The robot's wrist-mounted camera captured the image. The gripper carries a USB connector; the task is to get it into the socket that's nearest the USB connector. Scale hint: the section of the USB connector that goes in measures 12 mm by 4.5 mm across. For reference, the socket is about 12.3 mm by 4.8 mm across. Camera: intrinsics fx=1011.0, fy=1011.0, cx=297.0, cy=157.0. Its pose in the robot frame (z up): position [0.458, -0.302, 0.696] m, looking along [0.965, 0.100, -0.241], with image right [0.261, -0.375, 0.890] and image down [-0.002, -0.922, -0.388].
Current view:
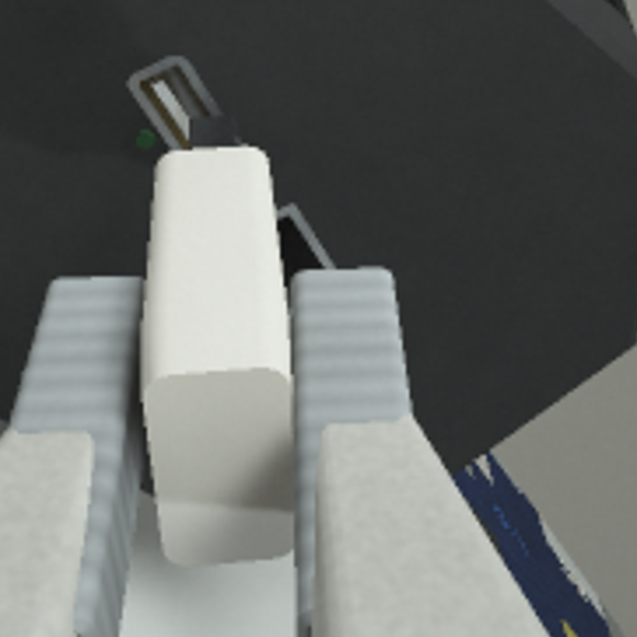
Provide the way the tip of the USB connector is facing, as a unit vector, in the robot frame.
[0.84, 0.54, -0.11]

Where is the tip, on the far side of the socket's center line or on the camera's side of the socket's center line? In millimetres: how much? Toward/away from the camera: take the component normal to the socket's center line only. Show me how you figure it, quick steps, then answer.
Tip at (216, 170), socket at (188, 119)
Gap along the axis ≈ 6.7 mm
Pushed straight in, it lands at (219, 134)
Its miss has a component of 11.5 px away from the camera
Scale that way ≈ 8.11 px/mm
Offset = 11.5 / 8.11 = 1.4 mm
Final answer: 1.4 mm to the far side

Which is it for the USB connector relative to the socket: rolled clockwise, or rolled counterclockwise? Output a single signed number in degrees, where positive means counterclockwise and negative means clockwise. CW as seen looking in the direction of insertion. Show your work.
Across its tip, its midline runs from (193, 171) to (238, 168)
Matched to the socket, that would run from (196, 180) to (236, 160)
So it's rolled about 25° clockwise
Final answer: -25

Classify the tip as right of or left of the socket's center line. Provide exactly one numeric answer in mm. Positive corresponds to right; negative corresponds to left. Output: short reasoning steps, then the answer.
Tip at (216, 170), socket at (188, 119)
Gap along the axis ≈ 6.7 mm
Pushed straight in, it lands at (219, 134)
Its miss has a component of 33.1 px right
Scale that way ≈ 9.59 px/mm
Offset = 33.1 / 9.59 = 3.5 mm
Final answer: 3.5

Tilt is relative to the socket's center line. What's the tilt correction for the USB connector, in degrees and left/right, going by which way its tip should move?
3° right

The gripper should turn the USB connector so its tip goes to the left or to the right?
So the tip goes to the right.

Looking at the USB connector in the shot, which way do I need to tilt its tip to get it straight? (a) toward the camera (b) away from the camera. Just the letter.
a

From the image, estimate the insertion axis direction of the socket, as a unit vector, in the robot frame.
[0.80, 0.60, 0.00]

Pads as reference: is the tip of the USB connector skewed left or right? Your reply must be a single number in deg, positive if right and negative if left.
-4

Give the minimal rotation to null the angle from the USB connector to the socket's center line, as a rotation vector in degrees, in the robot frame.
[4, -5, 4]

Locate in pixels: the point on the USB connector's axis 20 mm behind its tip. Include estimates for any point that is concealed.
(219, 283)

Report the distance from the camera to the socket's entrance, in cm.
10.6 cm

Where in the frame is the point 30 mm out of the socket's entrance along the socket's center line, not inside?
(159, 315)

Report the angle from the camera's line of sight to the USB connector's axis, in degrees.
28
